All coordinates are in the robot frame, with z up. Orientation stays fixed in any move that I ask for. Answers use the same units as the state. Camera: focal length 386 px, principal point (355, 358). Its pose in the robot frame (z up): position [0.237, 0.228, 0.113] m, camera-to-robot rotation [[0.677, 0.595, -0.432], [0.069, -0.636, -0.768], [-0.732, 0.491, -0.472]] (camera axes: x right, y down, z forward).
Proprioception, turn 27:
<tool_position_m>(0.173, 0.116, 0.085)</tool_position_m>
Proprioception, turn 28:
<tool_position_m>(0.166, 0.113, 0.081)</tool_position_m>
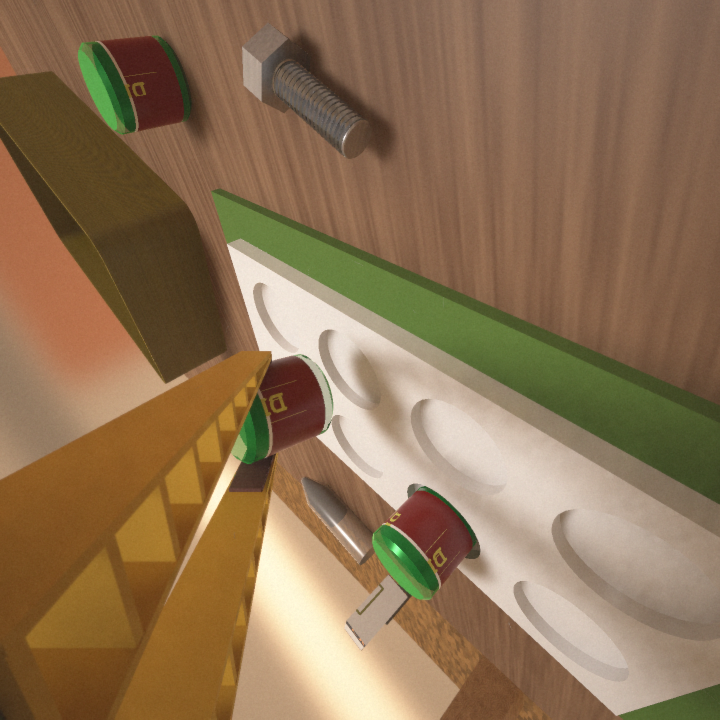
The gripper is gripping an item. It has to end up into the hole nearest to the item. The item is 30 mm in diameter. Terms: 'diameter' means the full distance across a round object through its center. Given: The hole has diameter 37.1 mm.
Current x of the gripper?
0.166

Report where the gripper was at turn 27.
(0.173, 0.116, 0.085)

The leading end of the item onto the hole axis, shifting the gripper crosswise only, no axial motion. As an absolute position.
(0.164, 0.109, 0.081)

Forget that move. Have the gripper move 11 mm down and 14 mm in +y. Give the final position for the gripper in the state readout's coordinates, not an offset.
(0.166, 0.127, 0.070)
